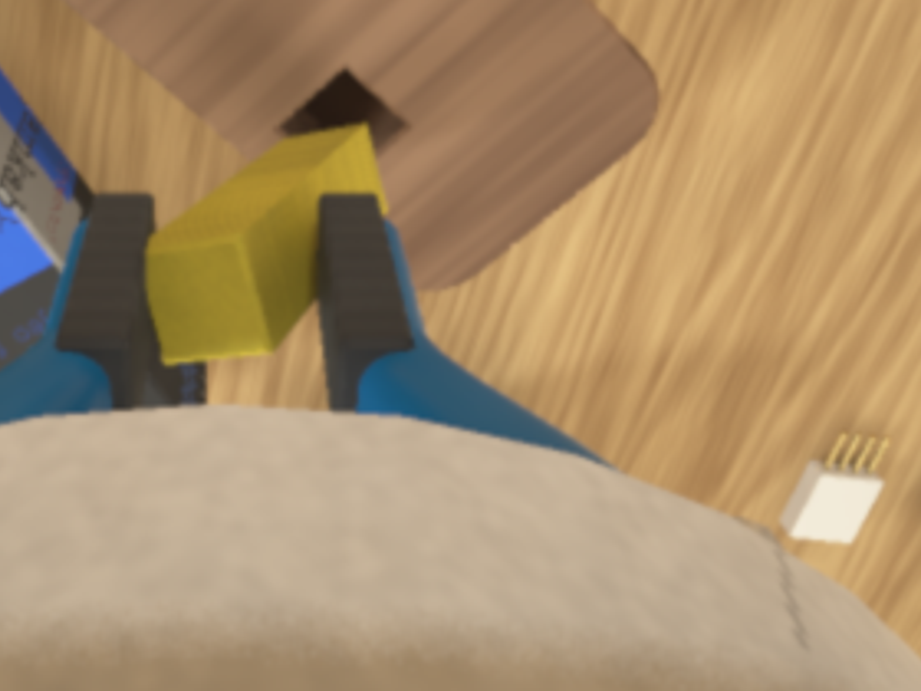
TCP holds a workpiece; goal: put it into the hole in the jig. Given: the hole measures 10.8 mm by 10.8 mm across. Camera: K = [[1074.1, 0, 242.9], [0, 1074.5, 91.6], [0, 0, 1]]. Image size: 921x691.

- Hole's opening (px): (343, 128)
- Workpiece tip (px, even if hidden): (336, 172)
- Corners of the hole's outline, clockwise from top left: (278, 129), (345, 68), (407, 126), (341, 184)
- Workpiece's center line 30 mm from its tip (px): (236, 267)
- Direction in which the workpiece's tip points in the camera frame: [0.37, -0.21, 0.91]
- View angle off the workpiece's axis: 23.4°
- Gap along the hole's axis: 7.9 mm
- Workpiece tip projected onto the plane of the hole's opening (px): (328, 140)
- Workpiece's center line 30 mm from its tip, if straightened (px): (377, 339)
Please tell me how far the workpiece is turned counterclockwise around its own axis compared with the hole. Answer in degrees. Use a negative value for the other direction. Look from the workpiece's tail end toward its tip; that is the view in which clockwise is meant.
-27.5
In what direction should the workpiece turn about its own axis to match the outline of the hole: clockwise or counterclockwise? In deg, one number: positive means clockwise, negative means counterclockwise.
-27.5
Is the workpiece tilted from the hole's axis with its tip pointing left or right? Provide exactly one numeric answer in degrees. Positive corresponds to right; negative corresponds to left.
19.8
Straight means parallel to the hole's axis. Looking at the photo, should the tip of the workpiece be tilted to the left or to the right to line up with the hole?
To the left.
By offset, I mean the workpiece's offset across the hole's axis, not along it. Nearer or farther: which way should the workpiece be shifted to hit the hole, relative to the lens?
Nearer
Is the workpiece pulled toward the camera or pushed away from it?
pushed
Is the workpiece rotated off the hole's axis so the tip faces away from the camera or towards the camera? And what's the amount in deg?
Away, 17.9°
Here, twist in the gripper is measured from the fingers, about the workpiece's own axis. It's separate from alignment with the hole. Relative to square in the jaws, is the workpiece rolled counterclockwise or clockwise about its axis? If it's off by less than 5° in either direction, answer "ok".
Counterclockwise
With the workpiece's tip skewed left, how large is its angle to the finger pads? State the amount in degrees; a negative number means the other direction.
-21.5
